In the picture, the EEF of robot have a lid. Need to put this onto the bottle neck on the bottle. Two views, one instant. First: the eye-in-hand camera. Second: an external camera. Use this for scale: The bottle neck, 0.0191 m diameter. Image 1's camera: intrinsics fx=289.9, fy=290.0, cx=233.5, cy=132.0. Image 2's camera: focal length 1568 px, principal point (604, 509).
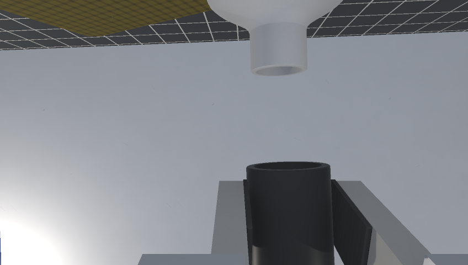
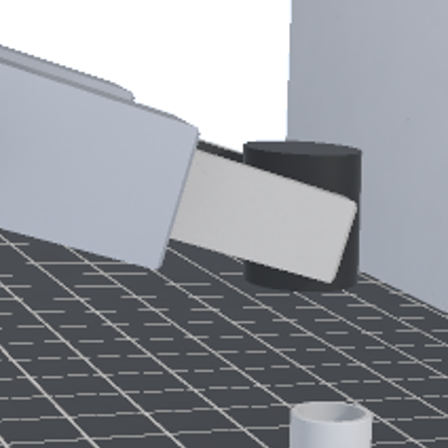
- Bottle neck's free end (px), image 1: (278, 71)
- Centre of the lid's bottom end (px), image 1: (287, 165)
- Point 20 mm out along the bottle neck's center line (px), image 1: (280, 130)
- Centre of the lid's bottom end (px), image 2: (300, 280)
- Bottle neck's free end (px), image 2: (331, 411)
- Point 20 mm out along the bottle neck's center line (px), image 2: (336, 328)
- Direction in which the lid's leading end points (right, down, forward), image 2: [-0.08, 0.94, 0.32]
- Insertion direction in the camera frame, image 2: [-0.10, 0.94, 0.32]
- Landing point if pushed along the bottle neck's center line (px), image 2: (295, 412)
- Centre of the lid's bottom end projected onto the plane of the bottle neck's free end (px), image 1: (284, 65)
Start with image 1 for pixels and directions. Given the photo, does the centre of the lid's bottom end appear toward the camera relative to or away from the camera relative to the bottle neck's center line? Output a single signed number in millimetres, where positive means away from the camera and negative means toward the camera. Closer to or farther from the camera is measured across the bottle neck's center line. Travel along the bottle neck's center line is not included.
-8.6
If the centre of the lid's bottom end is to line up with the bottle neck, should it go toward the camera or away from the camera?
Away
